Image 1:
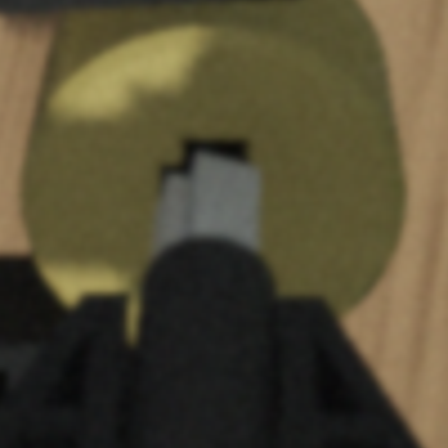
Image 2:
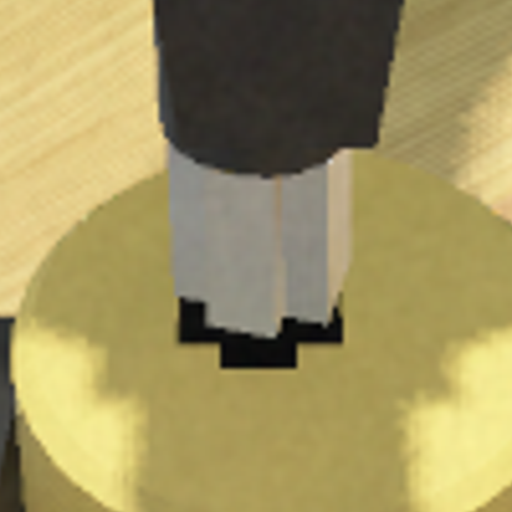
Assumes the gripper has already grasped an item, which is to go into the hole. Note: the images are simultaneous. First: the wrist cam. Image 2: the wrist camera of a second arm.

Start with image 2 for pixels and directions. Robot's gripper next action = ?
Twist the item 15° anticlockwise, as seen from its tail end. Then push it straight in.
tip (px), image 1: (213, 205)
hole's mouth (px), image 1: (213, 188)
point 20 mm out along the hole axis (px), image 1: (210, 306)
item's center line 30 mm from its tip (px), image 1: (201, 398)
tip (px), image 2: (262, 281)
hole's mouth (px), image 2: (260, 310)
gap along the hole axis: 2.9 mm
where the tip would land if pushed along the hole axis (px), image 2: (262, 311)
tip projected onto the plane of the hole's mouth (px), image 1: (213, 189)
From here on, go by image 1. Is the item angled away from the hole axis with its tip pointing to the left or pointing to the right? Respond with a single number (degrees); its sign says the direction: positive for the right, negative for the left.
1
